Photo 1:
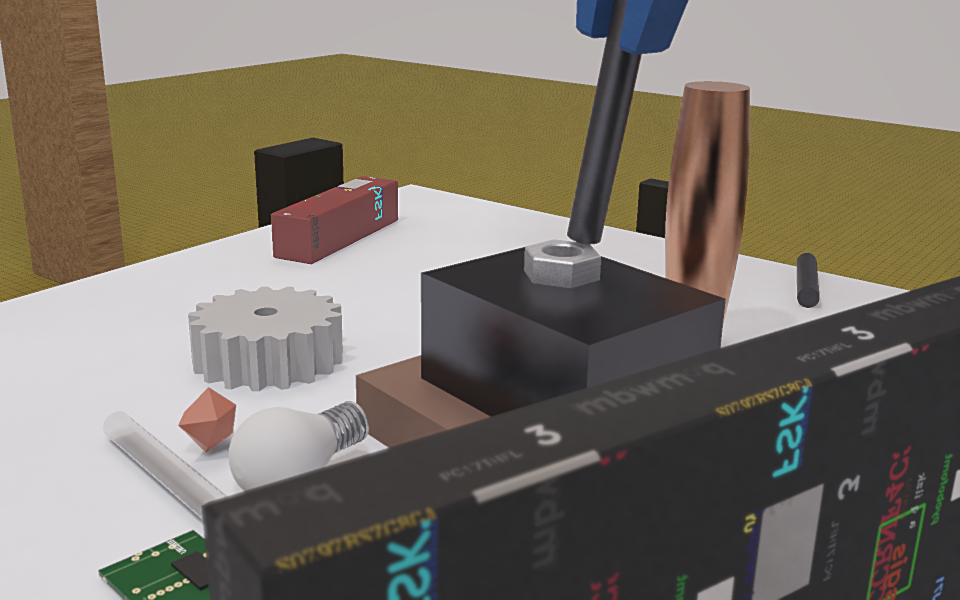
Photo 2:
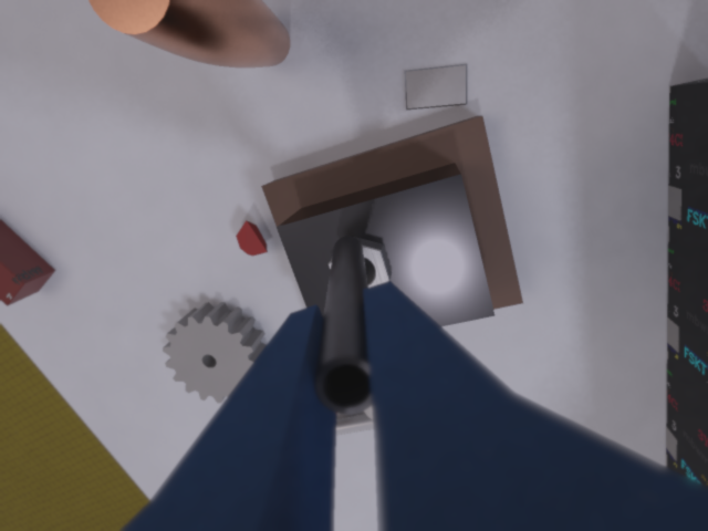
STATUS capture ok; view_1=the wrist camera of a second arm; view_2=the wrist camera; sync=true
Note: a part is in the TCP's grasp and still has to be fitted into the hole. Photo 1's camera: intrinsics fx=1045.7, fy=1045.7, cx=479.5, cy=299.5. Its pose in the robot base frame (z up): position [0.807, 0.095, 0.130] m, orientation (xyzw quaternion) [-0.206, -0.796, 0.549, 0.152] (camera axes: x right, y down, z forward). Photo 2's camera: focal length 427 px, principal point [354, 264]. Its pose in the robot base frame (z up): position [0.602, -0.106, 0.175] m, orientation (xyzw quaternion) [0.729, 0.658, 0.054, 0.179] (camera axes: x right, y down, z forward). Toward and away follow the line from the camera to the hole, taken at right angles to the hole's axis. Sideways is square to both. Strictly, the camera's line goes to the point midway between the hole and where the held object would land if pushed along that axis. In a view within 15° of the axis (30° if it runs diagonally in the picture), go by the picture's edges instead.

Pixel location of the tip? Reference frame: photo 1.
[583, 236]
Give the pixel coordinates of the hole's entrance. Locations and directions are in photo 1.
[562, 250]
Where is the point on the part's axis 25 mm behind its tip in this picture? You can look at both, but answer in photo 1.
[601, 153]
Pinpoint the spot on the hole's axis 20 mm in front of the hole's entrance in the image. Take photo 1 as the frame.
[565, 179]
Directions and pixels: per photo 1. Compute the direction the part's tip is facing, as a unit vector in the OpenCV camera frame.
[-0.14, 0.87, 0.47]
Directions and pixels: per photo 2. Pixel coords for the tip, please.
[348, 250]
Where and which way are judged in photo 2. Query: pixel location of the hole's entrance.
[358, 272]
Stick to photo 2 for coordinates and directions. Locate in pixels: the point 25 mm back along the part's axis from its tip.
[348, 272]
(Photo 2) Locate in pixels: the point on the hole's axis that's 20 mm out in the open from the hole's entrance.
[348, 296]
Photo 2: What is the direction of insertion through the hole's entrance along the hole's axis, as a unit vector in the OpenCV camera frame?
[0.16, -0.33, 0.93]
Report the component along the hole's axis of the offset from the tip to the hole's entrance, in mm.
2
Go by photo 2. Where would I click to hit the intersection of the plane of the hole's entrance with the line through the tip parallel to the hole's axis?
[349, 248]
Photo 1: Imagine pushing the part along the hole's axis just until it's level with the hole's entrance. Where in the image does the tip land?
[583, 244]
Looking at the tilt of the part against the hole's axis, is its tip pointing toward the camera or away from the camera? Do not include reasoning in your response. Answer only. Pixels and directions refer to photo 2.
away
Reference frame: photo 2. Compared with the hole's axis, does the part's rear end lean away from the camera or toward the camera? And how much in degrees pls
8° toward
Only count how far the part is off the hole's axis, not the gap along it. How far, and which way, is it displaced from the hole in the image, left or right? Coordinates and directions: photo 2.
6 mm left
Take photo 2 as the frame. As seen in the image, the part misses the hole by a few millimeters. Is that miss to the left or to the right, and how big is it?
To the left, 6 mm
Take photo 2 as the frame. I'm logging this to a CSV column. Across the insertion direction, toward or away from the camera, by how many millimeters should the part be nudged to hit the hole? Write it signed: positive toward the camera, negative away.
-6
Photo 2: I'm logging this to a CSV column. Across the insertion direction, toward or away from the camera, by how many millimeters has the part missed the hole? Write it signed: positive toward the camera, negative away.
6
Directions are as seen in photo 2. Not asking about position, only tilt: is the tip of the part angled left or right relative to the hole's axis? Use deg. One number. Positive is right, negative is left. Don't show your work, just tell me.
-7
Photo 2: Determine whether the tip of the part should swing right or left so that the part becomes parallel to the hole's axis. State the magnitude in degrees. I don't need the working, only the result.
7° right
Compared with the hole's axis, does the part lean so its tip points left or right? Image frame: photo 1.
left
